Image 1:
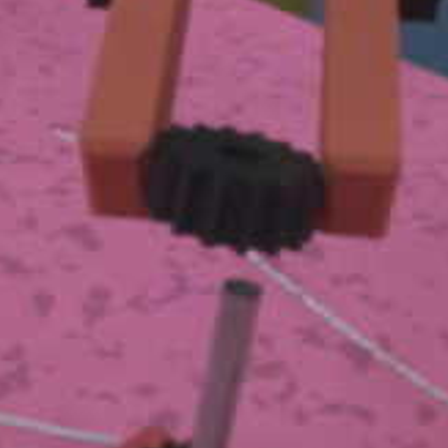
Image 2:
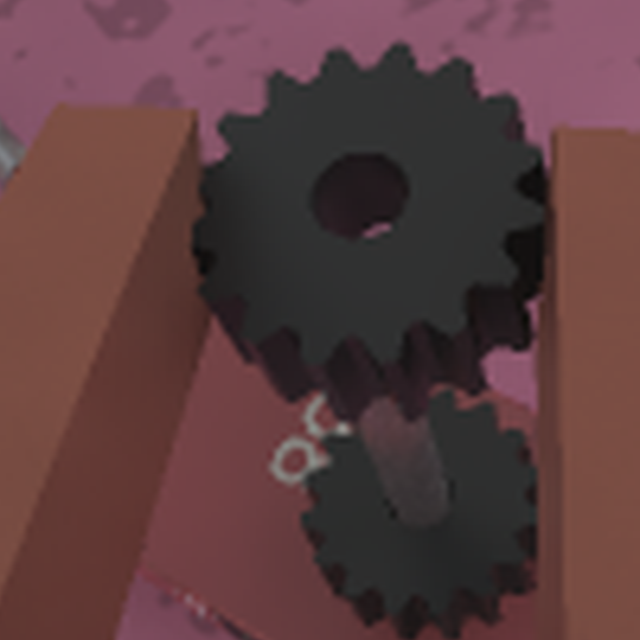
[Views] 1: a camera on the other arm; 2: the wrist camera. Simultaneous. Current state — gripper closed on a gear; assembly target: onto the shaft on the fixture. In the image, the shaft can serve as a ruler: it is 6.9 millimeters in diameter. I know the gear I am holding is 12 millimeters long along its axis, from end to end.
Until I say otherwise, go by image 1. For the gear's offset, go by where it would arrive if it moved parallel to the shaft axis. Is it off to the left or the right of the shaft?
left

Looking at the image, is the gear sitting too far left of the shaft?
Yes

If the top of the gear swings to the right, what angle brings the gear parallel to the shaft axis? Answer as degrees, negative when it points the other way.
-2

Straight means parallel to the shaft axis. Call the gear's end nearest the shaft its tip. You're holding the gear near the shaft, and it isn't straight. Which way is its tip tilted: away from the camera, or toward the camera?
toward

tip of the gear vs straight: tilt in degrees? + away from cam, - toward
-3°
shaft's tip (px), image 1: [242, 288]
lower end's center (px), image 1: [226, 217]
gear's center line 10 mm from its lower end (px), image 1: [239, 162]
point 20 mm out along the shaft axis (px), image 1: [264, 182]
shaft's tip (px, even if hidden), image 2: [355, 322]
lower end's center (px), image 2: [387, 264]
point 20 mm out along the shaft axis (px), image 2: [312, 204]
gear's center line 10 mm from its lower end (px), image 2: [363, 205]
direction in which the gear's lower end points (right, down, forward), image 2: [0.16, 0.47, 0.87]
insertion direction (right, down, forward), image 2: [0.13, 0.51, 0.85]
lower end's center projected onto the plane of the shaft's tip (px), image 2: [408, 331]
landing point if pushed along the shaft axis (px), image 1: [214, 279]

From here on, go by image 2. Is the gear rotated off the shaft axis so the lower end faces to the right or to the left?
right

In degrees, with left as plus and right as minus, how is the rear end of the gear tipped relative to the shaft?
+3°
